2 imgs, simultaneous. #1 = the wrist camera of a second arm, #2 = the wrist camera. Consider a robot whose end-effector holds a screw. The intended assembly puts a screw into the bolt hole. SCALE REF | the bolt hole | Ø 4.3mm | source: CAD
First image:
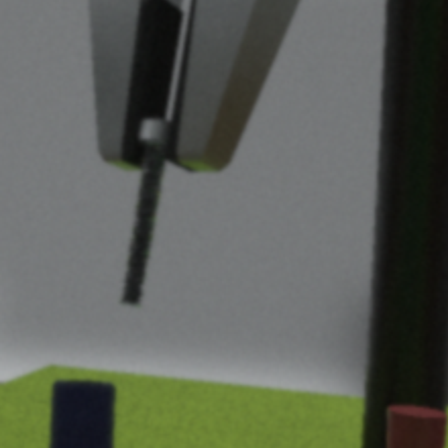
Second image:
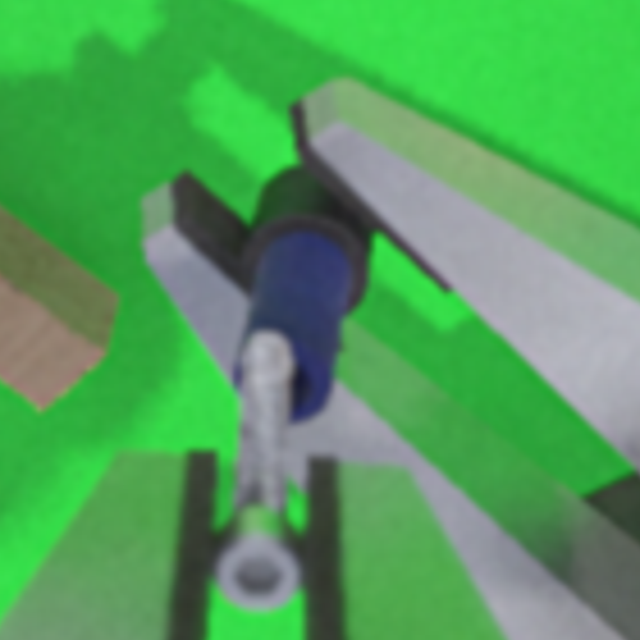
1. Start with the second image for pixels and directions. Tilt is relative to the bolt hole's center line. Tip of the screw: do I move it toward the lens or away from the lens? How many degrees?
Toward the lens, 5.1°
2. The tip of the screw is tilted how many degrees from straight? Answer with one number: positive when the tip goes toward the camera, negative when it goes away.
-5.1°
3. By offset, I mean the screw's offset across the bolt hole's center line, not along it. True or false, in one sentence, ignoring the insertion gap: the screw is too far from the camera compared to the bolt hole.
False, it is not too far from the camera.
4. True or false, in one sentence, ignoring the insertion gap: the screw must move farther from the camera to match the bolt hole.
True, it must move farther from the camera.
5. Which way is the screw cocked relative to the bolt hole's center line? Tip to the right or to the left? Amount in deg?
left, 5.3°
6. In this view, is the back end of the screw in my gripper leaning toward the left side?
No
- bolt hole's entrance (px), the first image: (84, 381)
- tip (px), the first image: (130, 305)
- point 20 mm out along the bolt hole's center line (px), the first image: (91, 201)
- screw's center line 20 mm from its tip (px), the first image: (158, 140)
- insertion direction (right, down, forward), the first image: [-0.04, 1.00, -0.05]
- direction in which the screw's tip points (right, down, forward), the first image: [-0.17, 0.98, -0.04]
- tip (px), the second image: (266, 353)
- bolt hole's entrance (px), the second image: (282, 386)
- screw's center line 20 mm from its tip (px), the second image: (258, 550)
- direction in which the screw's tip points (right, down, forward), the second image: [0.06, -0.27, 0.96]
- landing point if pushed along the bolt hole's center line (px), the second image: (282, 279)
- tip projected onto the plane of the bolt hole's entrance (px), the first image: (127, 379)
